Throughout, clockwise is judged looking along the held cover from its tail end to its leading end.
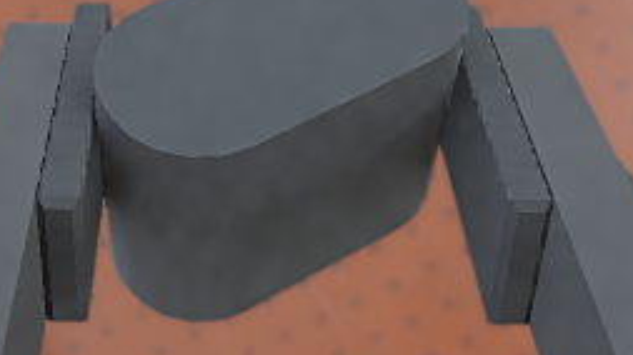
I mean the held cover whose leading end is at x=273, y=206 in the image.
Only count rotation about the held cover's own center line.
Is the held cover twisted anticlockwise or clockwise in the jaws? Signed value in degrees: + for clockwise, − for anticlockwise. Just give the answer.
-31
